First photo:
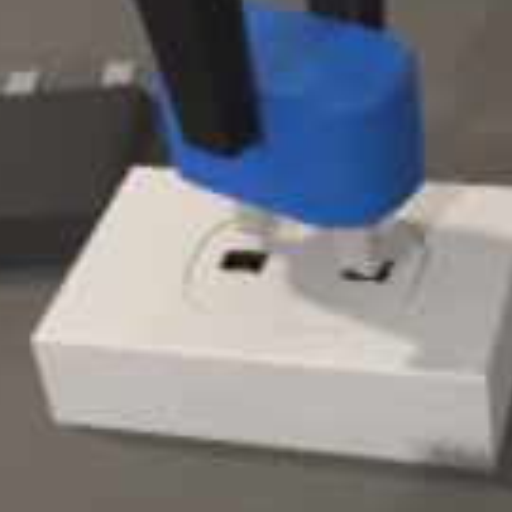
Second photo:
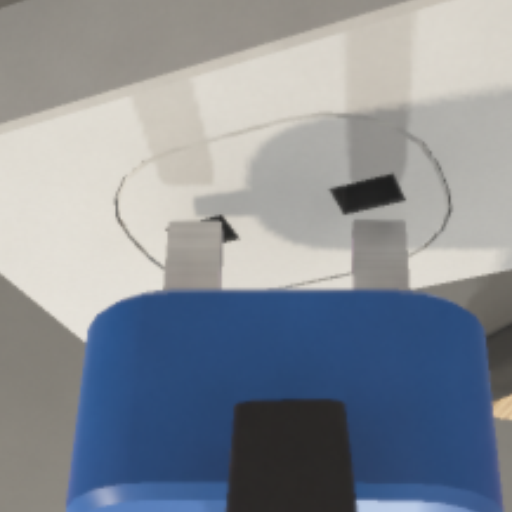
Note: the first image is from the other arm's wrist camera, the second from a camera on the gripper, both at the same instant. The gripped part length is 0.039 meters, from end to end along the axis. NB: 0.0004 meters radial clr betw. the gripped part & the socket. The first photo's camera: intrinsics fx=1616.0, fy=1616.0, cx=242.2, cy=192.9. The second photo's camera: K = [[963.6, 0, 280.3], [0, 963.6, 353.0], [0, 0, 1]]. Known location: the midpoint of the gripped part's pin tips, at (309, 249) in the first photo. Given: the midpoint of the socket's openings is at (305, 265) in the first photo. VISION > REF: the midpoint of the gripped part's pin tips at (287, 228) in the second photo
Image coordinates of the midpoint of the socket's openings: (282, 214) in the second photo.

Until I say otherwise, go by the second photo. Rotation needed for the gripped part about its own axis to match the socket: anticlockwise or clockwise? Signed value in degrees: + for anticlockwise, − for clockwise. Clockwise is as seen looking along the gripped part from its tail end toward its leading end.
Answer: 21.1
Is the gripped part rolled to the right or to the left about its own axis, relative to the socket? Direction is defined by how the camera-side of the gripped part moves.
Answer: right
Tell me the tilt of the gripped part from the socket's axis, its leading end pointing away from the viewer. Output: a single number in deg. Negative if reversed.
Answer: 1.1
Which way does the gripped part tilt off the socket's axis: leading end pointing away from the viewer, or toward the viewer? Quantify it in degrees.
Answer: away, 1.1°
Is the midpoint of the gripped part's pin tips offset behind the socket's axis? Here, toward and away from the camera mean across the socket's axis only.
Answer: no
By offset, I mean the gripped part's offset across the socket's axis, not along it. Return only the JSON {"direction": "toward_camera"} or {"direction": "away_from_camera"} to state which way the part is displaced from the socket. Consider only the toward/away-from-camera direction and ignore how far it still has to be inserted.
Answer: {"direction": "toward_camera"}
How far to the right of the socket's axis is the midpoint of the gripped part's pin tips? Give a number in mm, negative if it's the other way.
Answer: 1
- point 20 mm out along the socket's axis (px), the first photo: (289, 169)
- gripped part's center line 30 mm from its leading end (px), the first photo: (287, 99)
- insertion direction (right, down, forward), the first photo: [0.15, 0.81, 0.57]
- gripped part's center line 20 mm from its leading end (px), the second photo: (285, 374)
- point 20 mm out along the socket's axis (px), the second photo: (282, 358)
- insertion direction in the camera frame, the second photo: [0.00, -0.89, 0.47]
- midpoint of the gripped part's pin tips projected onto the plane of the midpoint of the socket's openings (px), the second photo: (287, 209)
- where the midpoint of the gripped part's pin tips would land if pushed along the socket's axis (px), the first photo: (311, 262)
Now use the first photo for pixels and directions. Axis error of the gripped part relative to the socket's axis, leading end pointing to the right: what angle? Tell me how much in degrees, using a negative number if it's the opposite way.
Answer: -0.4
